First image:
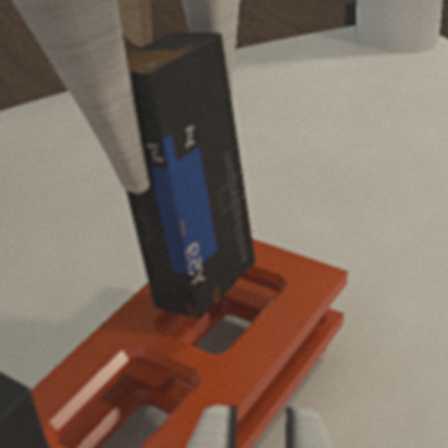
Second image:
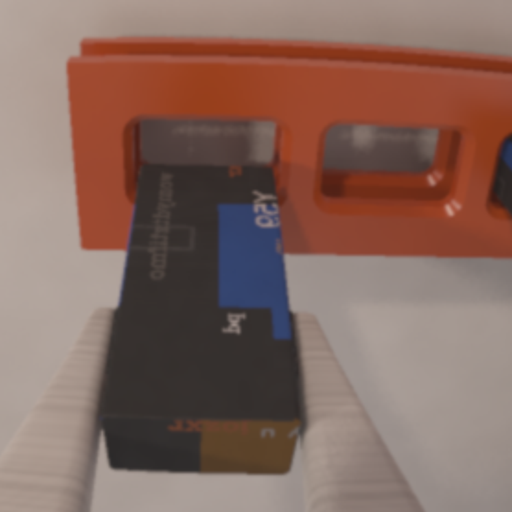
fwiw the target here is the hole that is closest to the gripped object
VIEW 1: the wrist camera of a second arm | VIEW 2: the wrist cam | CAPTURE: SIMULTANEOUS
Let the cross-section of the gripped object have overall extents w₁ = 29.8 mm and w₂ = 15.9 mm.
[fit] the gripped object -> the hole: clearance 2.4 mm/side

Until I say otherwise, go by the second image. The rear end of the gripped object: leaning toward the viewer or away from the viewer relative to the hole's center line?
Away

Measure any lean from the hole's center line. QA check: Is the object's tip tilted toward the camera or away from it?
The tip is tilted 7.6° toward the camera.

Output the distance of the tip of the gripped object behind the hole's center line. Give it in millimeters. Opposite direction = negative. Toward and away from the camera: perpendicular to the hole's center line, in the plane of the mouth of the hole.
5.0
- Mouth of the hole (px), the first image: (222, 302)
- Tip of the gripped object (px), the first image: (206, 283)
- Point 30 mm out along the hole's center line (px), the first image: (217, 212)
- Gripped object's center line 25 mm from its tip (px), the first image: (191, 205)
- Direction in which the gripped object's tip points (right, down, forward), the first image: [0.13, 0.78, 0.62]
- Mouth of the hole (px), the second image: (207, 164)
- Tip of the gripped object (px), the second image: (206, 193)
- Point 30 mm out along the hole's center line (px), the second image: (205, 231)
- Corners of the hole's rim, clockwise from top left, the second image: (130, 122), (284, 125), (278, 206), (133, 203)
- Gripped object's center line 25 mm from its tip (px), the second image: (204, 266)
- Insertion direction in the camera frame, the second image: [0.04, -0.52, 0.85]
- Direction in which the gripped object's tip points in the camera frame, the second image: [0.04, -0.63, 0.78]
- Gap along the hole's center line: 4.8 mm
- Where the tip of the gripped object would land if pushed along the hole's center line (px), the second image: (206, 184)
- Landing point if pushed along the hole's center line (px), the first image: (207, 296)
